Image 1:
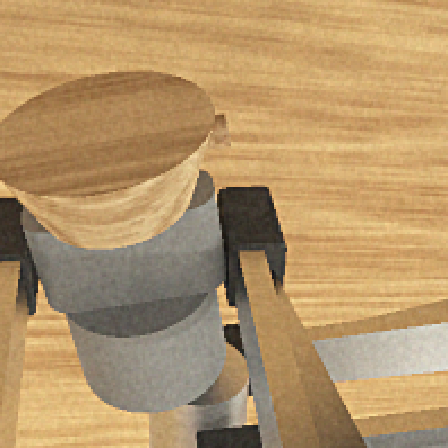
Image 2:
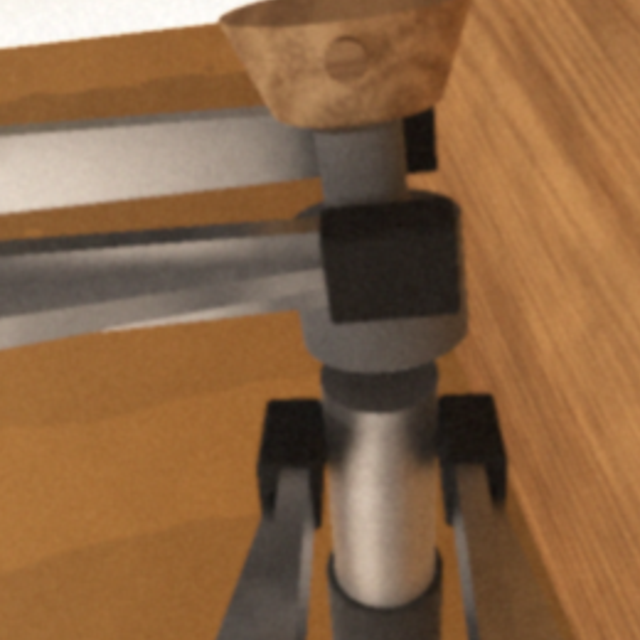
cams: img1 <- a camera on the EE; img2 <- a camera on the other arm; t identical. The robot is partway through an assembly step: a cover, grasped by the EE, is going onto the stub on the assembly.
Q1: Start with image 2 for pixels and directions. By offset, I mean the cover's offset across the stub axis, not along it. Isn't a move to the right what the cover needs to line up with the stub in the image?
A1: No
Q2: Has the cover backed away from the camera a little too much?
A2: Yes
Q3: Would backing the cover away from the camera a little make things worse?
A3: Yes
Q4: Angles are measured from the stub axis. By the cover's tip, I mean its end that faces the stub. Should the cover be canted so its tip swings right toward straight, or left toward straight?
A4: Left
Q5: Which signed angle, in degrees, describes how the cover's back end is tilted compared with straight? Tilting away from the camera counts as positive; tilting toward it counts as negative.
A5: +9°
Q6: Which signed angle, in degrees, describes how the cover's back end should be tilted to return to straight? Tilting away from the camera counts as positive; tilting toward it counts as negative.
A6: -9°
